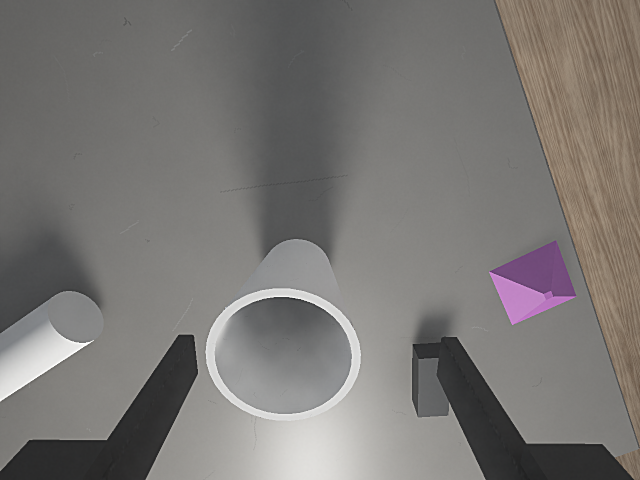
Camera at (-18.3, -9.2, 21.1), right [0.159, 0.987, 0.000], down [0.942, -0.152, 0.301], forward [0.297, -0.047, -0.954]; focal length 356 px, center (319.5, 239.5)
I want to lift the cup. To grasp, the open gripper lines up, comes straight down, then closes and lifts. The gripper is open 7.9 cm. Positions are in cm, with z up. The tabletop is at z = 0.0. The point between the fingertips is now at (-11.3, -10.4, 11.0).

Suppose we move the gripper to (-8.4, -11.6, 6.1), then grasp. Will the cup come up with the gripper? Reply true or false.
true
